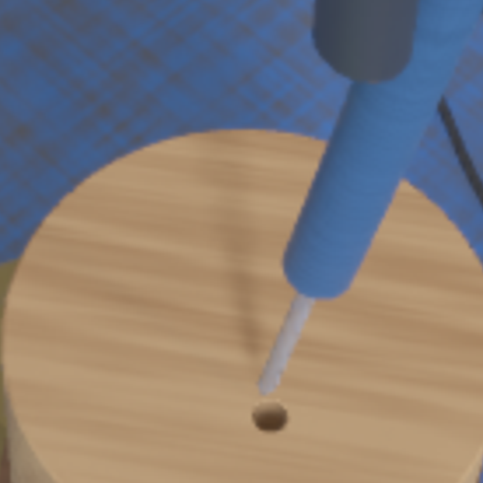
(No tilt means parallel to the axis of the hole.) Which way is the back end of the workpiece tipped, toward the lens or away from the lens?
Toward the lens

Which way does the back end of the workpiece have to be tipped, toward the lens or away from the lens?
Away from the lens

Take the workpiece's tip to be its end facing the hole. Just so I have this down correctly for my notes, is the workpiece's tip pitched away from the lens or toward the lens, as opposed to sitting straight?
Away

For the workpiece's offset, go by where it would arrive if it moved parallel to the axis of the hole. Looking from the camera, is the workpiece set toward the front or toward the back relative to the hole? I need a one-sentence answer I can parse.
It is set toward the back.

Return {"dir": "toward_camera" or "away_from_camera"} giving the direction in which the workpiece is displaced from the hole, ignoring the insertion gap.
{"dir": "away_from_camera"}

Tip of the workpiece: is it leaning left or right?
Left.

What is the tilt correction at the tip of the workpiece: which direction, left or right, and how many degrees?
Right, 6°

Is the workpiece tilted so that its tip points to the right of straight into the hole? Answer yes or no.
no

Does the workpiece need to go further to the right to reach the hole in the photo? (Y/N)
Y
